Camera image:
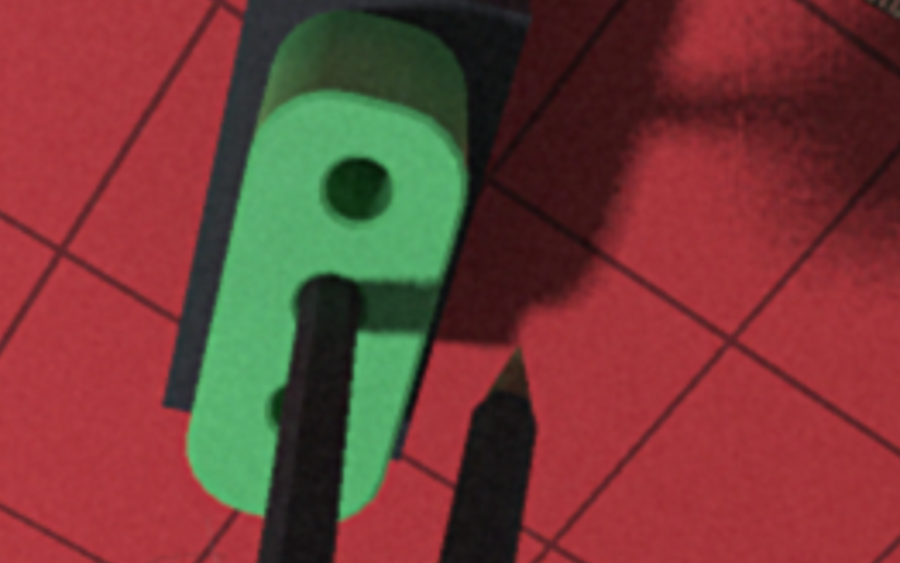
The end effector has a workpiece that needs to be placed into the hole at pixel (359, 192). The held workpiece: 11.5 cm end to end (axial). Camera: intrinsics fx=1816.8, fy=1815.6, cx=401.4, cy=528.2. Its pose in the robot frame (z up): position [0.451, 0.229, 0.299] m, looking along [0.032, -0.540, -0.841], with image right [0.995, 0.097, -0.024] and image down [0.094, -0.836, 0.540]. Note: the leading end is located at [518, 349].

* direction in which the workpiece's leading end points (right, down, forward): [0.14, -0.54, 0.83]
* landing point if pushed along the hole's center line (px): [516, 312]
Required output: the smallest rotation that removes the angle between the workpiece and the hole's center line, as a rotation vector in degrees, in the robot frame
[-1, 7, 0]
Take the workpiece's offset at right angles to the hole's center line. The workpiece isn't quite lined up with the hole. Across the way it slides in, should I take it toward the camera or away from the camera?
toward
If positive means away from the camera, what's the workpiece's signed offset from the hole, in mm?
+17 mm
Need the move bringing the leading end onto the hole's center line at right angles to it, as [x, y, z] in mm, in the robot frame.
[-22.3, 14.8, 0.0]
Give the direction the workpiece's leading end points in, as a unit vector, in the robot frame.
[0.12, 0.02, -0.99]
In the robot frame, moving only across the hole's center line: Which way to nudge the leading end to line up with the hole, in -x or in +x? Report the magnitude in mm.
22 mm -x
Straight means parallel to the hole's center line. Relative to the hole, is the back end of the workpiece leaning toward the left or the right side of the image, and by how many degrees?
Toward the left side, 7 degrees
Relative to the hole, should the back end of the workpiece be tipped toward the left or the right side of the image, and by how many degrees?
Toward the right side, 7 degrees
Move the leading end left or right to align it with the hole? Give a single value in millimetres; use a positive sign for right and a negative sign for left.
-21
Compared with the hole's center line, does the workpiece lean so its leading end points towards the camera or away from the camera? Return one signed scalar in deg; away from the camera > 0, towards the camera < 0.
0
